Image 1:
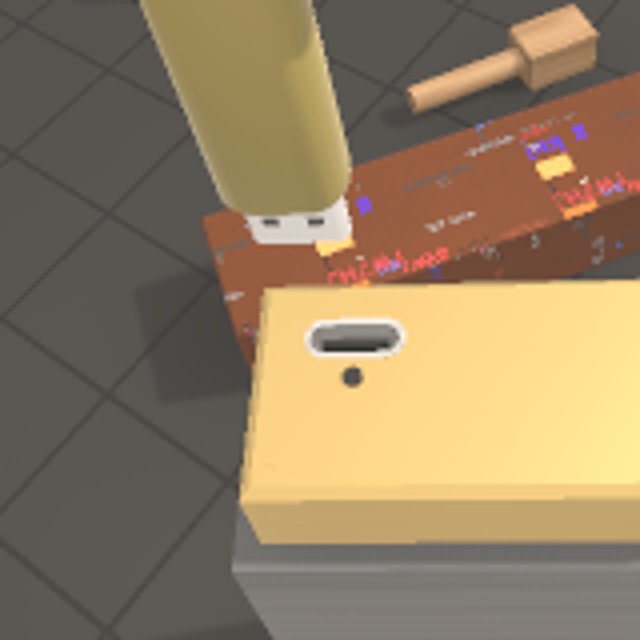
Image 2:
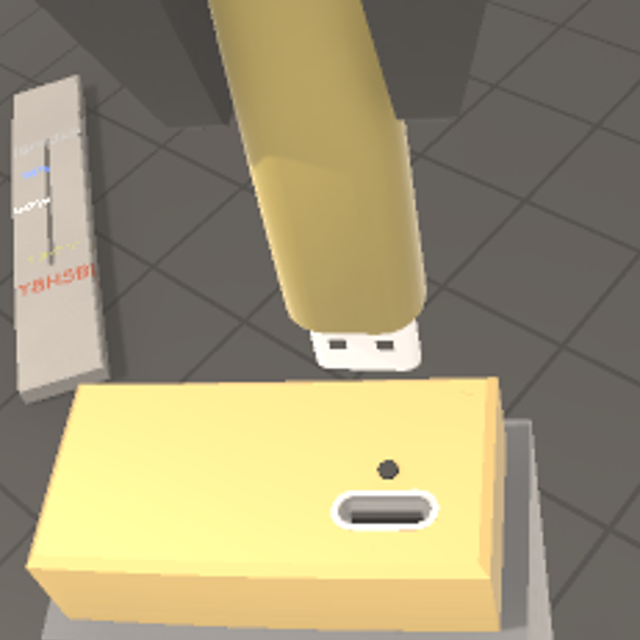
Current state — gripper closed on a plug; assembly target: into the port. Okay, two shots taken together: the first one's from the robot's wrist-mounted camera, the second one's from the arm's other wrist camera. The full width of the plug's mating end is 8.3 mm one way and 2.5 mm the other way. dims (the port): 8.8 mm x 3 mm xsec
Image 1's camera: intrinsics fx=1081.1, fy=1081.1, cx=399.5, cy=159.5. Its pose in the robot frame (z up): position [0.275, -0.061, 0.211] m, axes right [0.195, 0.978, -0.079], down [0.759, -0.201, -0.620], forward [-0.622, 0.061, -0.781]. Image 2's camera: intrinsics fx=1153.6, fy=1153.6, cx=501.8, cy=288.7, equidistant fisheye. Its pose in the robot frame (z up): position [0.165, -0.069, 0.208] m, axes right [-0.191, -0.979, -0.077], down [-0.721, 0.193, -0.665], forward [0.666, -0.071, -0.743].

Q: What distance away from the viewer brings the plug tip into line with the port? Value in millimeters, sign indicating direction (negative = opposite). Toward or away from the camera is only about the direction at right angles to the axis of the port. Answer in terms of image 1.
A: 0.9

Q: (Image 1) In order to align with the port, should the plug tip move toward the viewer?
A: no

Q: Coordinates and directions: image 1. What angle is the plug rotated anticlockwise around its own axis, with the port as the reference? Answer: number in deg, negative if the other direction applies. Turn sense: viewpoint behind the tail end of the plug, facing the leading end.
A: -2

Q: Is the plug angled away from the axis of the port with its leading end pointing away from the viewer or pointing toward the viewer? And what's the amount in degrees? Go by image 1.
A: toward, 1 deg

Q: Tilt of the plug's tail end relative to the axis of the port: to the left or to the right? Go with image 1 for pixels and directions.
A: left

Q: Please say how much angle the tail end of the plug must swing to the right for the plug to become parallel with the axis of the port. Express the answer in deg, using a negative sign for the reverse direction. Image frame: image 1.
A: 2

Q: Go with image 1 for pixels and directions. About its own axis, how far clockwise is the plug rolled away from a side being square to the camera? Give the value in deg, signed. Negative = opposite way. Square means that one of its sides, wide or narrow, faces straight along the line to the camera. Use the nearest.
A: 21
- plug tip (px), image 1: (302, 232)
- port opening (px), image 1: (354, 338)
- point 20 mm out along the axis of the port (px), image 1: (328, 220)
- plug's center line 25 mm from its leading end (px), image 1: (231, 12)
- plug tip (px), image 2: (369, 359)
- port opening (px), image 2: (384, 509)
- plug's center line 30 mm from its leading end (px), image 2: (308, 47)
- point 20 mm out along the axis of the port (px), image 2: (344, 378)
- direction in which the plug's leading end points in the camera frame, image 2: [0.04, 0.67, 0.75]
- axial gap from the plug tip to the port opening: 20.5 mm
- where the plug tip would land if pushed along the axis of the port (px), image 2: (406, 496)
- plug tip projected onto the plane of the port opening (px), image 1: (334, 351)
